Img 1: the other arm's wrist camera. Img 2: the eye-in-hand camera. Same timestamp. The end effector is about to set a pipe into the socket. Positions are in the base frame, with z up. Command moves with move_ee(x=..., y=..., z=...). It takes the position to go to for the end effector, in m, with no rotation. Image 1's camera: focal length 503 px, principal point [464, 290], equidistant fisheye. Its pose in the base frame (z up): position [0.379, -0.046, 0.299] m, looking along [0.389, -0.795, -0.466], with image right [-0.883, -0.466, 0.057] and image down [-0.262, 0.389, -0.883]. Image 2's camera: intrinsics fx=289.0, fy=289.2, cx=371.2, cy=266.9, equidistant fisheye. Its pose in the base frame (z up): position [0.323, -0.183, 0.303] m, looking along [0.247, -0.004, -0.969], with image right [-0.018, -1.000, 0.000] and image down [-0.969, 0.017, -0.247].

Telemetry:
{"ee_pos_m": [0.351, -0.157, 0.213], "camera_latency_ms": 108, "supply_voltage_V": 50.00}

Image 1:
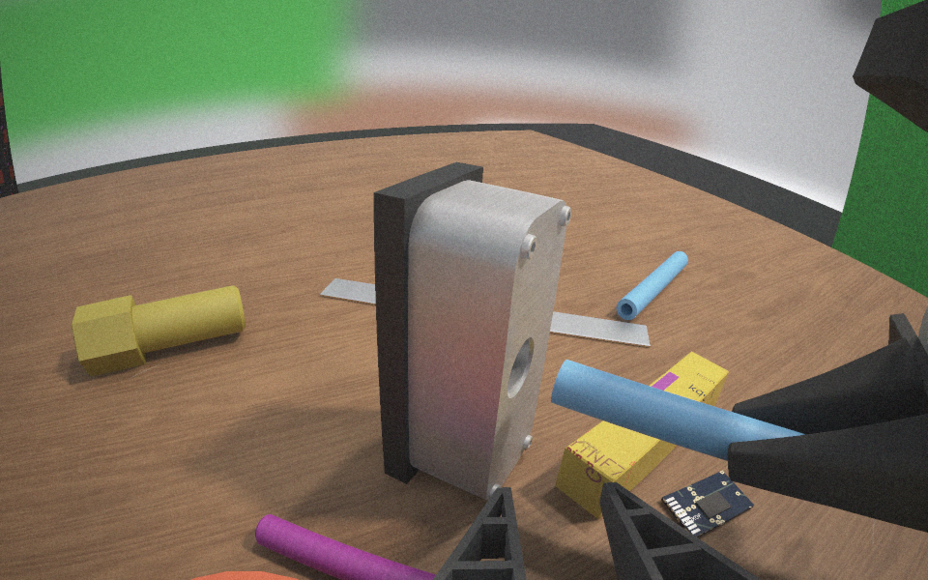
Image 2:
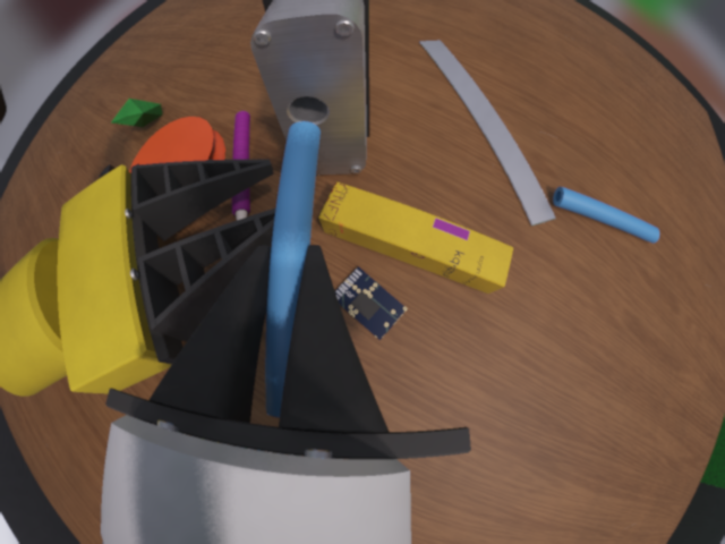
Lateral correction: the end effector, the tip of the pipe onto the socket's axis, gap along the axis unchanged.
move_ee(x=0.351, y=-0.157, z=0.213)
